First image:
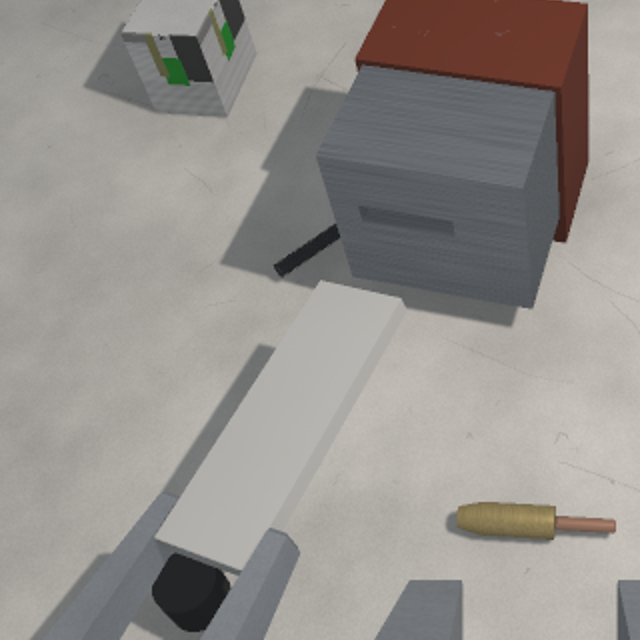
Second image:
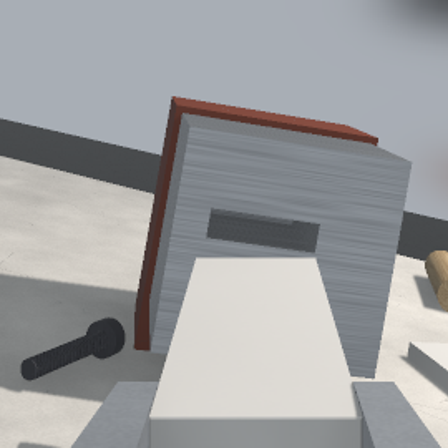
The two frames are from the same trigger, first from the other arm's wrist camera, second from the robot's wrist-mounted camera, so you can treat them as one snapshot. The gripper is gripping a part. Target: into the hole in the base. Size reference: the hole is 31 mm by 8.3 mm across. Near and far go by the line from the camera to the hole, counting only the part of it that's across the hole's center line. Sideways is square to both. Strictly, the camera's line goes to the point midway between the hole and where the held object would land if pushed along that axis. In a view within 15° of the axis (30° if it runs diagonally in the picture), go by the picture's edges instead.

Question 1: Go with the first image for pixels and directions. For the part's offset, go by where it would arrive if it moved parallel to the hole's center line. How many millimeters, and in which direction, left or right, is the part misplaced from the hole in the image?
3.5 mm, left

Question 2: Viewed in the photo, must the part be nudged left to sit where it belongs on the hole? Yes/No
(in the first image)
No

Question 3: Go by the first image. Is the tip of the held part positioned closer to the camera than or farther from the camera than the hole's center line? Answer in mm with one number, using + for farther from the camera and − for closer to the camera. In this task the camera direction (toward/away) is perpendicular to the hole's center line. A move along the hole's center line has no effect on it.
+5.7

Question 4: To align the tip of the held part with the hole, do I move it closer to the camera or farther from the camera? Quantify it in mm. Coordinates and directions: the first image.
5.7 mm closer

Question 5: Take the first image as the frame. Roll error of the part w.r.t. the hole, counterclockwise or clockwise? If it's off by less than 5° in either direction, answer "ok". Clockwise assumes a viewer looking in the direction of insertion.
counterclockwise

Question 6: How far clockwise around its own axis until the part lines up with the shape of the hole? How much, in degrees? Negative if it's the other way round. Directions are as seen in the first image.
+10

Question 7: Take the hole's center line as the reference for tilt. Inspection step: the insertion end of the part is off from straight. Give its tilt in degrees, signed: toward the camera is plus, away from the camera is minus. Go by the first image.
3°

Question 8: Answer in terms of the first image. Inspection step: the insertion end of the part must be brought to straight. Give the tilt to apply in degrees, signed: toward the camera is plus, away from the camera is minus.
-3°

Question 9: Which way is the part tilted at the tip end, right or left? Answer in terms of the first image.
Right

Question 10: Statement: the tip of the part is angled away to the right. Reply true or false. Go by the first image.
true
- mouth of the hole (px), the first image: (406, 221)
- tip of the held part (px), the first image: (363, 294)
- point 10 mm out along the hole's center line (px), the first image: (396, 246)
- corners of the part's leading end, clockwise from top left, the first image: (320, 279), (401, 297), (407, 310), (327, 292)
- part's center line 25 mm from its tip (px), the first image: (321, 363)
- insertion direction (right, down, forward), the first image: [0.23, -0.73, 0.64]
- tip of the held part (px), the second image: (255, 270)
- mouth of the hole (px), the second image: (263, 230)
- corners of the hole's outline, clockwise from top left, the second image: (211, 208), (320, 224), (314, 253), (205, 237)
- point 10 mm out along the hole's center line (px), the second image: (269, 240)
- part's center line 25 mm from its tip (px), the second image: (255, 302)
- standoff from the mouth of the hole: 26.5 mm
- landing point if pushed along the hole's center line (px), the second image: (242, 242)
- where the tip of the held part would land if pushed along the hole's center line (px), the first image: (392, 226)
